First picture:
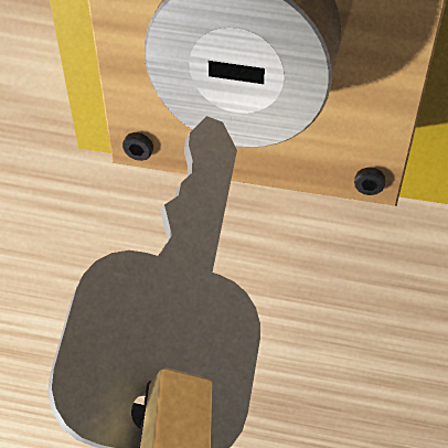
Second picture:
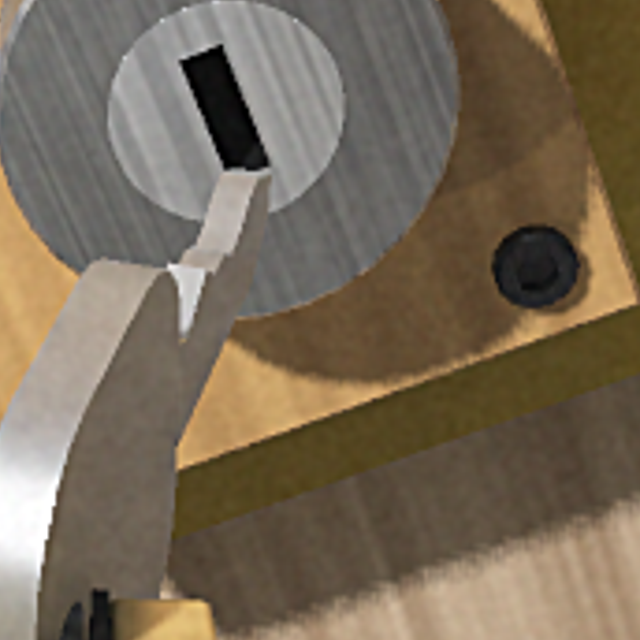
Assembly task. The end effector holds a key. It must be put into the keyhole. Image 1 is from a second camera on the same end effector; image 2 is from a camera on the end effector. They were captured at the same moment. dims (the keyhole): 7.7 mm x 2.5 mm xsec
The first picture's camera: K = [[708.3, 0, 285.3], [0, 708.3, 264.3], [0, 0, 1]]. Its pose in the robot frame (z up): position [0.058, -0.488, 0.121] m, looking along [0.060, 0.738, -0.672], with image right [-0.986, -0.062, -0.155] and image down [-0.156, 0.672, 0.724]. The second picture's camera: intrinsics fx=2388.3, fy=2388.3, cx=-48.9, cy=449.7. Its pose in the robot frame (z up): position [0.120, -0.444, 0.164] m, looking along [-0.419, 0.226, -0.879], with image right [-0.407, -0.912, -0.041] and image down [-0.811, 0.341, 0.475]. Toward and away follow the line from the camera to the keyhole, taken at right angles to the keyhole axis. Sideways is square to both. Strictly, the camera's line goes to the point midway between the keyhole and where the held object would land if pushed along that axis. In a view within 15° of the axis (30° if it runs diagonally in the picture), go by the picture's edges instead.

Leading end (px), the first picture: [212, 122]
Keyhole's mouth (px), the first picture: [236, 72]
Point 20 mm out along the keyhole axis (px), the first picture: [201, 165]
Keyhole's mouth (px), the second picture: [225, 113]
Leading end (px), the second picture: [252, 189]
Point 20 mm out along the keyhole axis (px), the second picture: [250, 260]
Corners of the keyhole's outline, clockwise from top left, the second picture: [178, 61], [221, 43], [271, 165], [229, 181]
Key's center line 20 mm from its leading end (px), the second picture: [143, 415]
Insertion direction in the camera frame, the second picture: [0.04, -0.47, 0.88]
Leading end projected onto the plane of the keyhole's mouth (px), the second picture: [236, 102]
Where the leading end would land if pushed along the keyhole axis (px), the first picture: [233, 66]

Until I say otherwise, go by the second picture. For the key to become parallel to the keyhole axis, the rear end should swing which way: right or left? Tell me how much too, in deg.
Right, 18.8 degrees

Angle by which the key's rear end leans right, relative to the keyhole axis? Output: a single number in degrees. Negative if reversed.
-18.8

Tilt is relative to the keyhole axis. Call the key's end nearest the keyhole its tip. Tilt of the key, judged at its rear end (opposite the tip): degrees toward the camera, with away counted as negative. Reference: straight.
-5.3°

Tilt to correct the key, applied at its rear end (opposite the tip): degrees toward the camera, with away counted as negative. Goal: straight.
5.3°

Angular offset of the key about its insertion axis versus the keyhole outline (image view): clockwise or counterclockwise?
clockwise

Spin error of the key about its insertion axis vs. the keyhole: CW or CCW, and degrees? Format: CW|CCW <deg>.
CW 24.2

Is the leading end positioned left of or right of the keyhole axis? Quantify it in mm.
Right, 1 mm

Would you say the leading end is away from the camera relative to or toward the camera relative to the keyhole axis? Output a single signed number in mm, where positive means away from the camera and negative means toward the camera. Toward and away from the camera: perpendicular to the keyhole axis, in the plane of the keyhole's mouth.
-1
